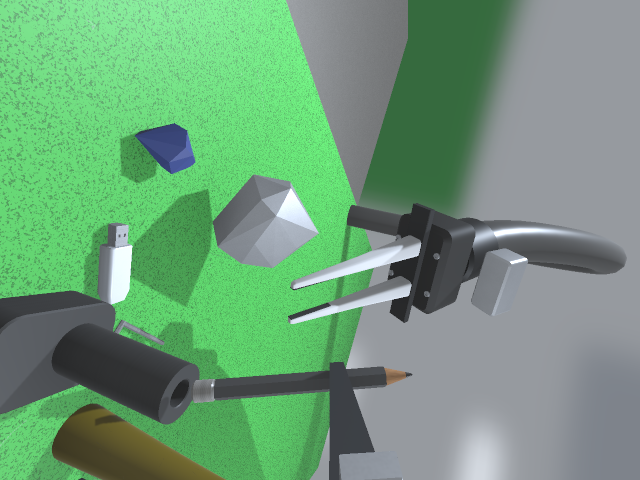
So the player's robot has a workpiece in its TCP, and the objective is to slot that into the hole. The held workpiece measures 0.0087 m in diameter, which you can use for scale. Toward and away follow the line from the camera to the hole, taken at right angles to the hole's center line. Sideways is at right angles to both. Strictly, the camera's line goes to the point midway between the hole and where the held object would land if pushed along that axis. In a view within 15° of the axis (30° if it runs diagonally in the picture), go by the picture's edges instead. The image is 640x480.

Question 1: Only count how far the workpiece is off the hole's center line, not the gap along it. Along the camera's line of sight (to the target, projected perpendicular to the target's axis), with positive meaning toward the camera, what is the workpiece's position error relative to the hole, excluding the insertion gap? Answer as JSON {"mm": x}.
{"mm": 7.5}
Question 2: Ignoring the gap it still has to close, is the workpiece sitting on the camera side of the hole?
Yes
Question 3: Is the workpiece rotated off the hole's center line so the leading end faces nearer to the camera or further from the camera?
nearer
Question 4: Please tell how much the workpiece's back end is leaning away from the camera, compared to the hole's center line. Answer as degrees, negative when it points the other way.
10
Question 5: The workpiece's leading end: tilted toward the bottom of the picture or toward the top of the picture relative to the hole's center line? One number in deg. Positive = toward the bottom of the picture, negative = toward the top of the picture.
25
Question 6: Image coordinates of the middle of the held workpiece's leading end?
(193, 391)
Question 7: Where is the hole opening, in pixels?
(180, 393)
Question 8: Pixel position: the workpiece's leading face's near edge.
(191, 389)
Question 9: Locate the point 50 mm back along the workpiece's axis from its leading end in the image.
(313, 382)
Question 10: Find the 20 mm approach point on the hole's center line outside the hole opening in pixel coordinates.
(219, 410)
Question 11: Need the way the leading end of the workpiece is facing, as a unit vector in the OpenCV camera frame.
[-1.00, 0.05, -0.07]
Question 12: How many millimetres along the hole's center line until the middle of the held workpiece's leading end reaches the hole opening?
8.9 mm
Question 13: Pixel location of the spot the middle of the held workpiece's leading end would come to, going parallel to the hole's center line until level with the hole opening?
(175, 384)
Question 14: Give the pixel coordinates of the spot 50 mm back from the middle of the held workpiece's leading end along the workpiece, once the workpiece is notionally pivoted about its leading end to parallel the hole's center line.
(303, 438)
